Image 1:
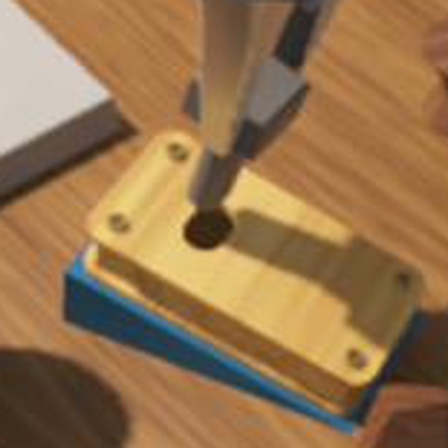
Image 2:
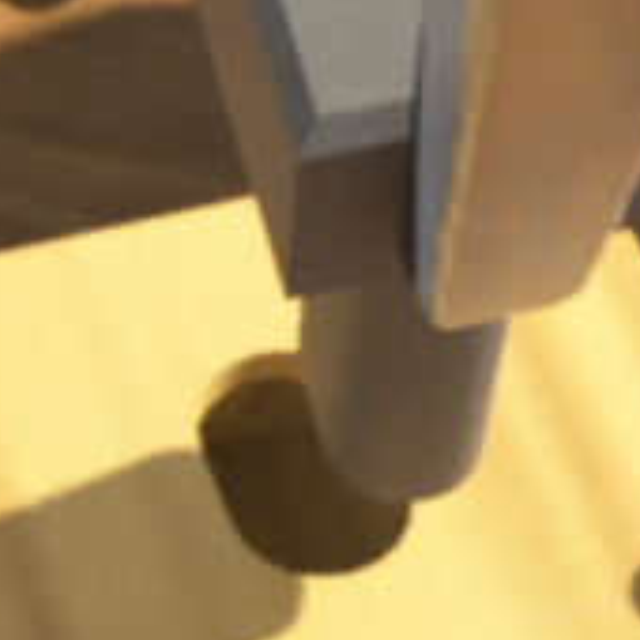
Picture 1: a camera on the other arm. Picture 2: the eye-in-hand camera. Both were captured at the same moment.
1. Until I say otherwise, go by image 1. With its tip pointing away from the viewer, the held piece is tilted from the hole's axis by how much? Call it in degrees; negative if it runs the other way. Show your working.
If it were straight, the held piece would be seen about 35° from end-on
It's seen about 39° from end-on
Its rear end leans 39 - 35 = 4° away from the viewer, so its tip points toward the viewer
Final answer: -4
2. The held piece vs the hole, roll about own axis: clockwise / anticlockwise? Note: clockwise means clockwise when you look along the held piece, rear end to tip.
Clockwise
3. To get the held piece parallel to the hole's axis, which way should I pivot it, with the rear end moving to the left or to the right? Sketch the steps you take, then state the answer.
Tip at (208, 191)
10 mm back along its center line: (220, 163)
If it were straight, that would be at (214, 164)
The difference has a component of 5.3 px to the right
At about 4.98 px/mm, that's 5.3 / 4.98 = 1.1 mm
Its rear end leans asin(1.1 / 10) = 6° that way, so its tip points to the left
Final answer: Left
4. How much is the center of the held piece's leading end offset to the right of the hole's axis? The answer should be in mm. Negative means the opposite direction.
-1.5
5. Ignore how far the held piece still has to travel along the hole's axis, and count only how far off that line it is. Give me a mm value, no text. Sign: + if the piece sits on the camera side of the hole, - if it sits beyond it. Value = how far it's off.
-3.3
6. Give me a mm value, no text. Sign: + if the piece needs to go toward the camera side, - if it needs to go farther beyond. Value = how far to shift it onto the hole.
3.3
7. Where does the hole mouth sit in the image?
(209, 226)
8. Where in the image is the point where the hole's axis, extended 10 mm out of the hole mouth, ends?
(214, 200)
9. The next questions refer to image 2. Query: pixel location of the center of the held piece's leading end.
(388, 399)
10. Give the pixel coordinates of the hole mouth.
(303, 461)
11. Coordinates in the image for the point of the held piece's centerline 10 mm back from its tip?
(405, 289)
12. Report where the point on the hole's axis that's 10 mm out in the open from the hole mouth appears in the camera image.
(323, 340)
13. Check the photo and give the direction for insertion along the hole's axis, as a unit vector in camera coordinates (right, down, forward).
[-0.06, 0.50, 0.86]
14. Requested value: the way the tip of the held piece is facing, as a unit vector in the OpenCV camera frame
[-0.01, 0.40, 0.92]
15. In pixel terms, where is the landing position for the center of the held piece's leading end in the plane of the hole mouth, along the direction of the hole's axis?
(370, 490)
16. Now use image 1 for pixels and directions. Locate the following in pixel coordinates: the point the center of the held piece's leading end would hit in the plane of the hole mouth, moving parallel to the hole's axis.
(204, 212)
